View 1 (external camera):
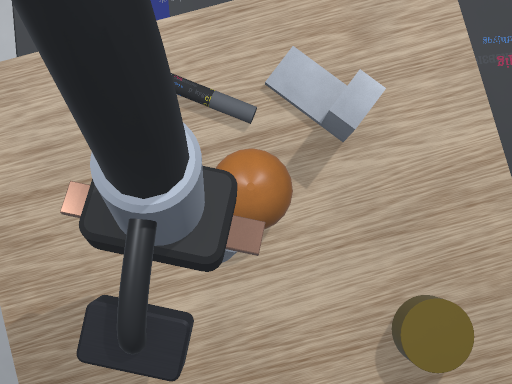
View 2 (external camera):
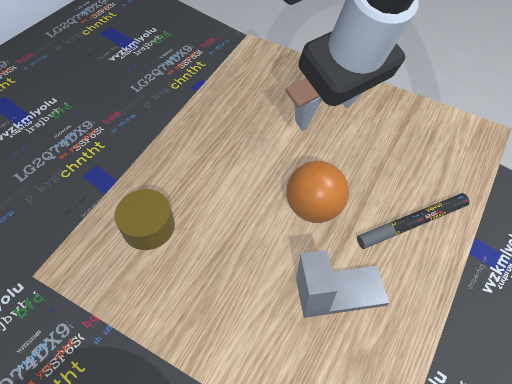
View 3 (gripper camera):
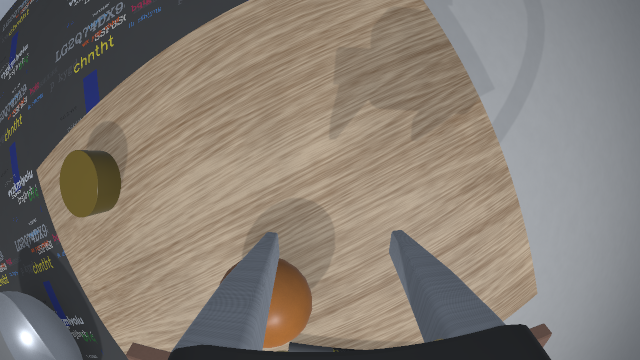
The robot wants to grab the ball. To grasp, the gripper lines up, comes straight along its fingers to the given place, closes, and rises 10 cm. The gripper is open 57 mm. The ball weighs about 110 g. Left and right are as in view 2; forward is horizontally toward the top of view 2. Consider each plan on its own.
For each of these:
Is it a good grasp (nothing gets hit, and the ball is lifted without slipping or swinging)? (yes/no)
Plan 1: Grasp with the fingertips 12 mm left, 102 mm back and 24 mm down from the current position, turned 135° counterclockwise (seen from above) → no
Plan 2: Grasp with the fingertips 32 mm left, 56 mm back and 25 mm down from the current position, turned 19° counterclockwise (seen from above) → no
